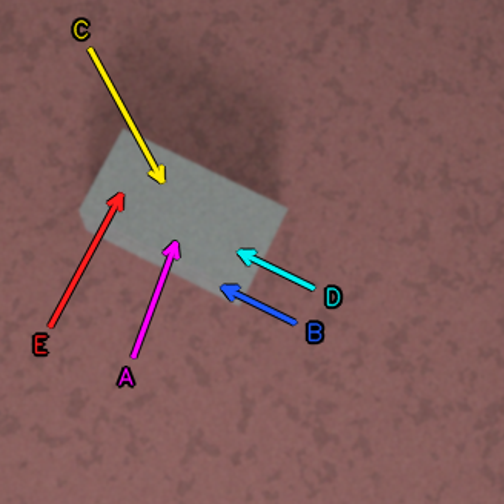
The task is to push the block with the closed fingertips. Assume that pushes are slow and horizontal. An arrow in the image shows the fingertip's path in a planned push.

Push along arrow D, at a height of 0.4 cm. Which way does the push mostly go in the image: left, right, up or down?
left

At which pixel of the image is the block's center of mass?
(183, 219)

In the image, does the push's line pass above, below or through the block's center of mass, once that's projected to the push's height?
Through it

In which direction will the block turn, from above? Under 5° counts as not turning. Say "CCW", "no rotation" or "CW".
no rotation
